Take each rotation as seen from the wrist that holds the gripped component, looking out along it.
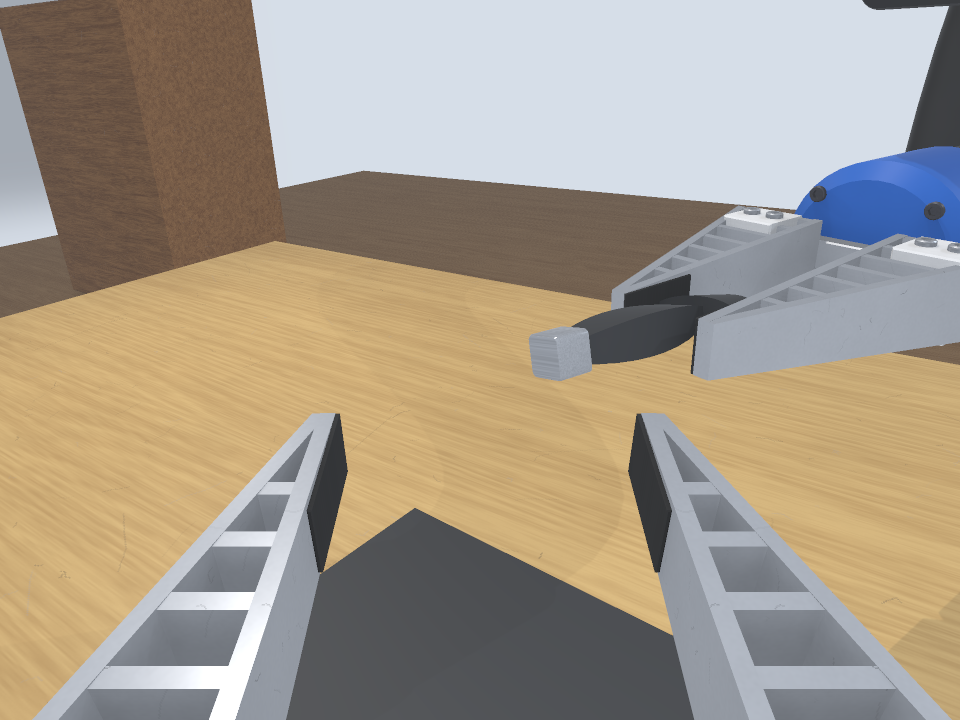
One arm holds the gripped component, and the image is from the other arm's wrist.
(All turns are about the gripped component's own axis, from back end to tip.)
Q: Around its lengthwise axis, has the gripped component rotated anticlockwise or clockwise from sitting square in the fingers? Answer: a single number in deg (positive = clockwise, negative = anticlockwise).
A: 14
